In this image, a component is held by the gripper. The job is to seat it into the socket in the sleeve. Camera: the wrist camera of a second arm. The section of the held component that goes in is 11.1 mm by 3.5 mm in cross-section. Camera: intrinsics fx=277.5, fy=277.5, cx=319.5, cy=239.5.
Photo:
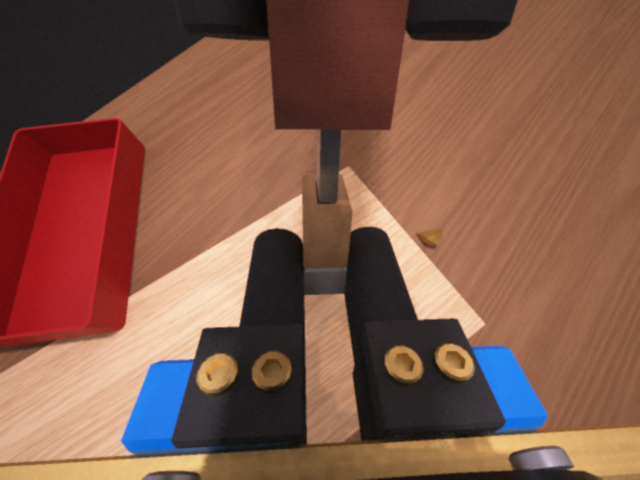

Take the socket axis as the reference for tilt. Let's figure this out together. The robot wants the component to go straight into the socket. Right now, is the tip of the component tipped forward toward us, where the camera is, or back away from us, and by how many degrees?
Forward toward us, 4 degrees.
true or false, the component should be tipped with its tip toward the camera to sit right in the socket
false
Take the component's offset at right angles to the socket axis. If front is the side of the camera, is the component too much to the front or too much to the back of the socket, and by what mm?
Too much to the front, 3.4 mm.
